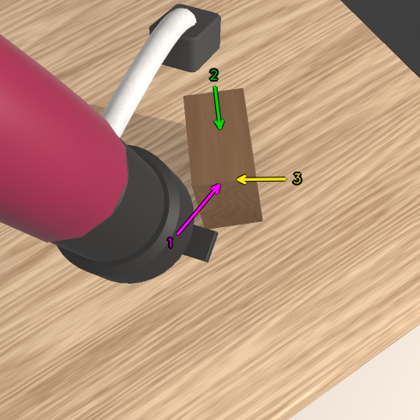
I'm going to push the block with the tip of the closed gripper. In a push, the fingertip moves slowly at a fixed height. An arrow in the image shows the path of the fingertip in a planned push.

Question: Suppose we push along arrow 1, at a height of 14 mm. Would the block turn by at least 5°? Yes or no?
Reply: Yes
